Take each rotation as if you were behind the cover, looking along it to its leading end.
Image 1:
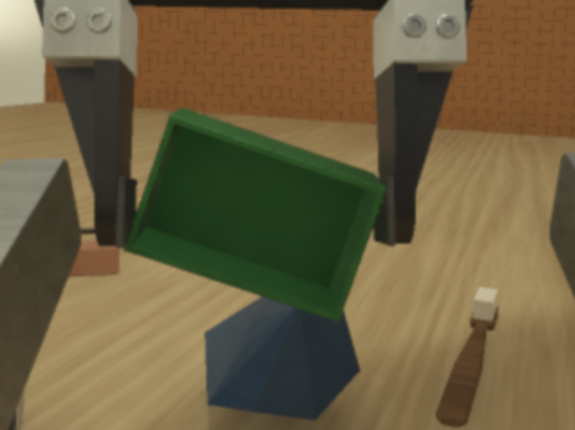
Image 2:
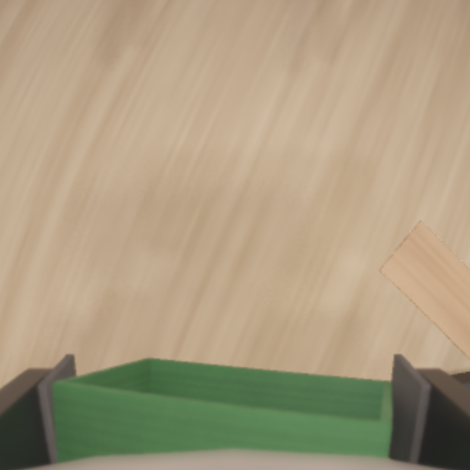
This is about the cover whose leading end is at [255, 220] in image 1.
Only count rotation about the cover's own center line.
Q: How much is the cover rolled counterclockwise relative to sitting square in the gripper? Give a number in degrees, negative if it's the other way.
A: +19
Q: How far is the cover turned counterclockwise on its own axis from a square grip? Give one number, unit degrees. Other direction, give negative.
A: +19
